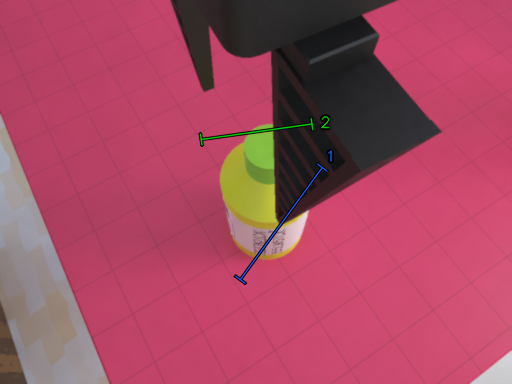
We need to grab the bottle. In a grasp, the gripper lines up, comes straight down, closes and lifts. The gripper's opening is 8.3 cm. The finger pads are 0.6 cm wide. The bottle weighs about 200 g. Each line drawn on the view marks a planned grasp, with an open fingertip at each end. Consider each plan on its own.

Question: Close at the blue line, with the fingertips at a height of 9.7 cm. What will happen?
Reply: The fingers miss it, and close on air.

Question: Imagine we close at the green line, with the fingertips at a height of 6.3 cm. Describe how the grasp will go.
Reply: The fingers miss it, and close on air.
